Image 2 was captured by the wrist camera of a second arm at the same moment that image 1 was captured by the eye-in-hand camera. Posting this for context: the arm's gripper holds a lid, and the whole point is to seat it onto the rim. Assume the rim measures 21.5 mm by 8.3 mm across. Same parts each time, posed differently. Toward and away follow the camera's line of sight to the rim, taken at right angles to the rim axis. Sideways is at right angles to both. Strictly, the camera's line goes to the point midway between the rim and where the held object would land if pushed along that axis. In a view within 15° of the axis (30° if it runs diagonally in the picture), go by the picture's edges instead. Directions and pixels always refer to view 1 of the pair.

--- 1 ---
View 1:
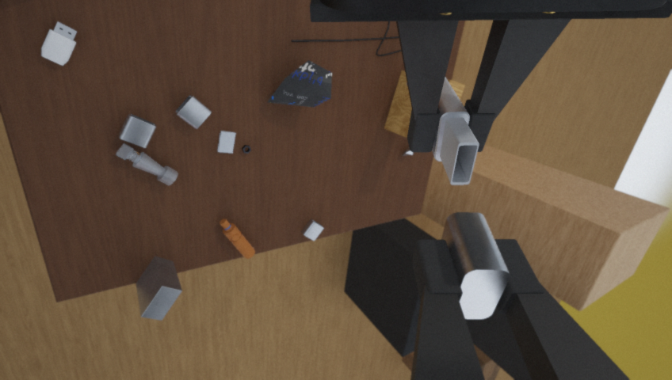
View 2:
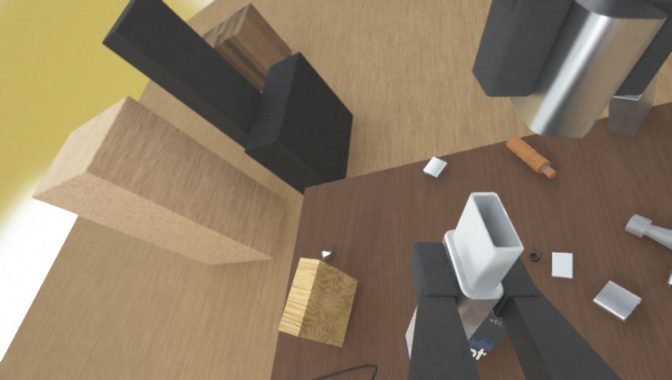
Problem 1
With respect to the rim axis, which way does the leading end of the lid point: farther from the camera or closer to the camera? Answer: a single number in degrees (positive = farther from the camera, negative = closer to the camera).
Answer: 0.5

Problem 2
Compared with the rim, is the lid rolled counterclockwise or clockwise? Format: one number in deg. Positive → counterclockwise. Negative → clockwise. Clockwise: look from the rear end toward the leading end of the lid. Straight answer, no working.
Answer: -2.3

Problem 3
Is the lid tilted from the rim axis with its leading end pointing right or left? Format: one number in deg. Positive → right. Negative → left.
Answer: 0.8

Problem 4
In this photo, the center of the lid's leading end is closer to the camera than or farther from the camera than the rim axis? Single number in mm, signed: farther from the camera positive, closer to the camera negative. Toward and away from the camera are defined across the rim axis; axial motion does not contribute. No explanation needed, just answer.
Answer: 9.9

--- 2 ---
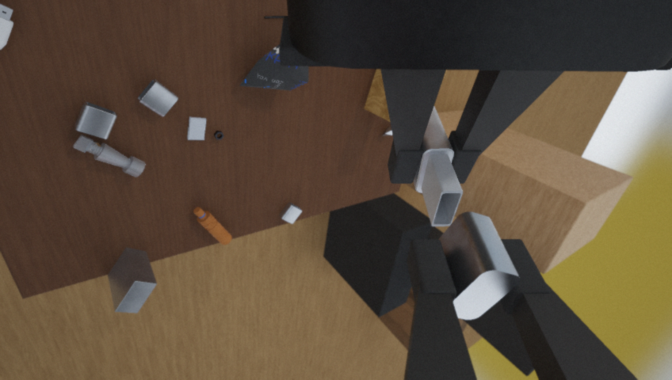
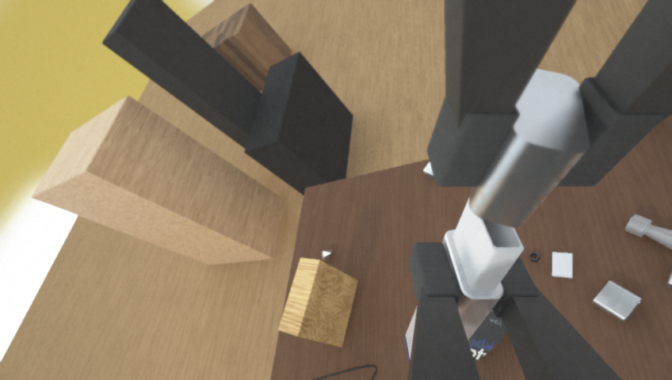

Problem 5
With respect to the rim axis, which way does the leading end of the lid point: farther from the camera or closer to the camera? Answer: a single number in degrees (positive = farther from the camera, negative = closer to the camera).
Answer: 6.0

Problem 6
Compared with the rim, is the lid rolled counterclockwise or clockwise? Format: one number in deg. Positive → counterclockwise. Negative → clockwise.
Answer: -21.0

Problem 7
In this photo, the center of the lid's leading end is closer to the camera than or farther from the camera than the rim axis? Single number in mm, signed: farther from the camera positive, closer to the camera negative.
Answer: 3.7

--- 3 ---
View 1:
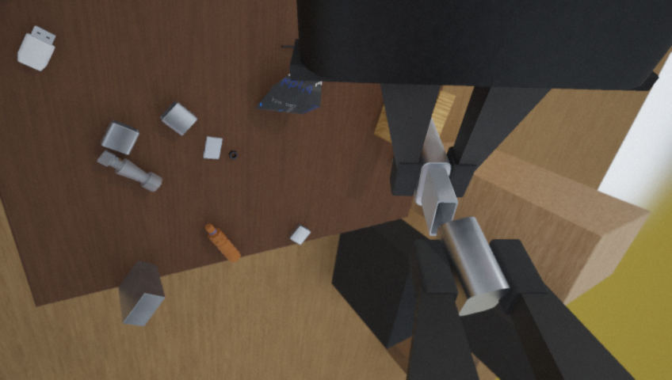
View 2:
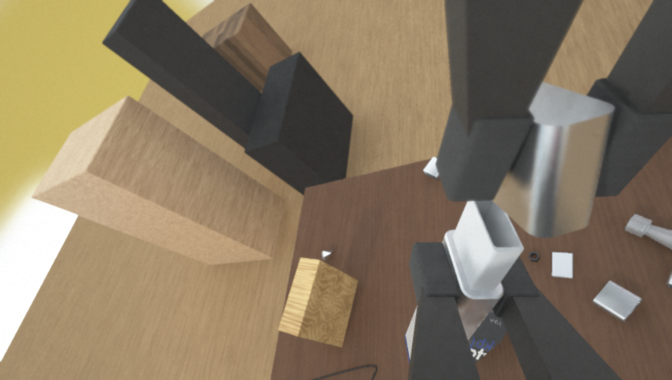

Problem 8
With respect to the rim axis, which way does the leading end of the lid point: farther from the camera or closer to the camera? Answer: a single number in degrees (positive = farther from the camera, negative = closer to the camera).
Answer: -17.9

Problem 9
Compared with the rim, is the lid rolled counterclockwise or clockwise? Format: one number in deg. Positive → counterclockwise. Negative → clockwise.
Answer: 9.4

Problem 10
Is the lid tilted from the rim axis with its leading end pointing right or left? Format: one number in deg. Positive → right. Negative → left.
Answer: -5.6

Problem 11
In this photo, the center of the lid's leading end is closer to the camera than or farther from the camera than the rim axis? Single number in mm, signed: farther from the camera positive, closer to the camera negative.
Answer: -5.5

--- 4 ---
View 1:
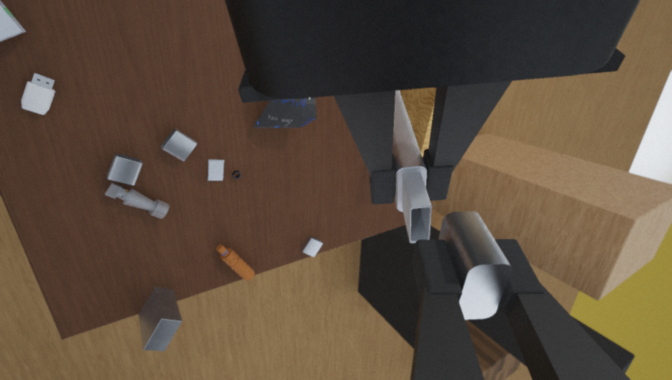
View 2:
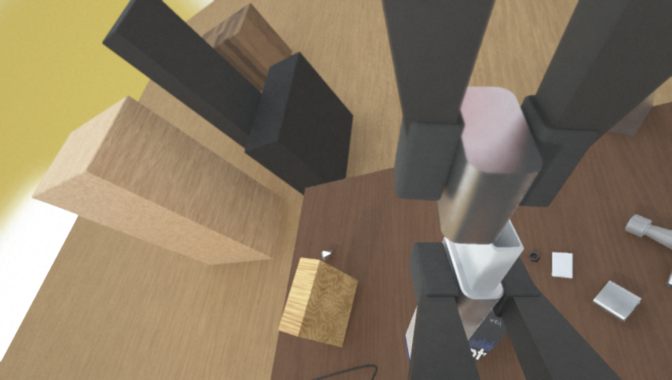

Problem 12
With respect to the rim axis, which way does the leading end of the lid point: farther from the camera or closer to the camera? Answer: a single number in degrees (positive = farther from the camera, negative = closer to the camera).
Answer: 3.5

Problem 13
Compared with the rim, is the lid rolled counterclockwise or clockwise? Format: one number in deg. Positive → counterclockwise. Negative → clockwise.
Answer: -6.5

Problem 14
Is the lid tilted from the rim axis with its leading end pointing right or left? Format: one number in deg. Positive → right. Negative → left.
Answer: -4.3
